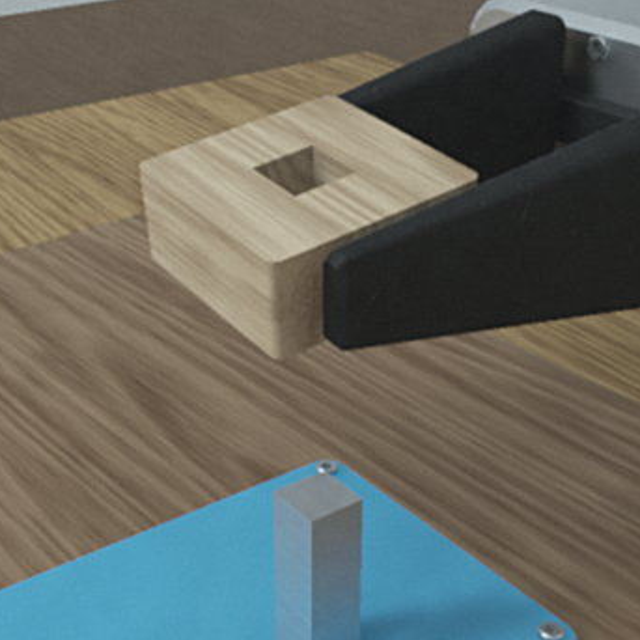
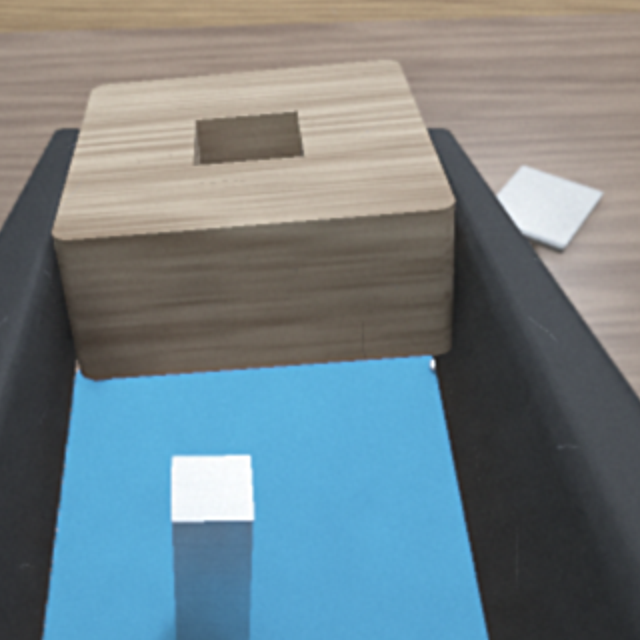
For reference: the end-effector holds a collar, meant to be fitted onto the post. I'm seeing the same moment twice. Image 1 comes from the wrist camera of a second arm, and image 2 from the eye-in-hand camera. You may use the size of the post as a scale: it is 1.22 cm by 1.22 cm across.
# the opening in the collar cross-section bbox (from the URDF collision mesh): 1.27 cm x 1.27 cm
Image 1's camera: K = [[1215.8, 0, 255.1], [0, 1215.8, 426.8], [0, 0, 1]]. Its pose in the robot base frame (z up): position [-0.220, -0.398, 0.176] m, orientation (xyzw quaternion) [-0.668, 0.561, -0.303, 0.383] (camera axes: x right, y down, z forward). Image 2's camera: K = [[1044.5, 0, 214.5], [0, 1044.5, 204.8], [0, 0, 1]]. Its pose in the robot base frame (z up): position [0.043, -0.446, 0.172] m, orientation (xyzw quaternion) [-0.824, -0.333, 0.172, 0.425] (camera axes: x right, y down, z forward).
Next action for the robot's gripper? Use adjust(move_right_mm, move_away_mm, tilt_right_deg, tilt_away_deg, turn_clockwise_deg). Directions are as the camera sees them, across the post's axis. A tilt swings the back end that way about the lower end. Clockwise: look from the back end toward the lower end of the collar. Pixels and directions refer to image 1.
adjust(1.8, -6.2, 2, 8, -1)
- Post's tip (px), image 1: [318, 495]
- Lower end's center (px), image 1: [308, 264]
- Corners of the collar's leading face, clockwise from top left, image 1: [148, 256], [333, 183], [477, 272], [278, 364]
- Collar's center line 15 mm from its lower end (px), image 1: [304, 188]
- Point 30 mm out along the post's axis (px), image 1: [318, 356]
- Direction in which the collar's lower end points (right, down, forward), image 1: [0.07, 0.77, 0.64]
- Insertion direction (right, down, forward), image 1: [0.02, 0.85, 0.52]
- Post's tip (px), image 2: [211, 487]
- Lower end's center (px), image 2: [259, 268]
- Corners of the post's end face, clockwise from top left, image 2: [172, 457], [249, 456], [253, 519], [171, 521]
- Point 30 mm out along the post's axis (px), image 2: [211, 343]
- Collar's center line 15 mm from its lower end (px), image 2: [249, 163]
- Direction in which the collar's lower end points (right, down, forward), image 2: [0.10, 0.87, 0.48]
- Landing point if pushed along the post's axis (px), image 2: [252, 498]
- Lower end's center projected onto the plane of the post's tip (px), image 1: [308, 477]
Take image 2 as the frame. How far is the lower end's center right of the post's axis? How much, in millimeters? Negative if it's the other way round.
6.2
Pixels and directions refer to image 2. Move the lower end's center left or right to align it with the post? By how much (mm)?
Left, 6.2 mm
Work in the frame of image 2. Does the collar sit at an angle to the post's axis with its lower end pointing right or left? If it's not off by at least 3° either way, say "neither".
Right
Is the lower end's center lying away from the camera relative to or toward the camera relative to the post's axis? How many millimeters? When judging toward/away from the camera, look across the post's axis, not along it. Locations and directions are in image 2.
Toward, 2.0 mm
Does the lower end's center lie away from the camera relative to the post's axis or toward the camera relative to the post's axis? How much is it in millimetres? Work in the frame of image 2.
Toward, 2.0 mm
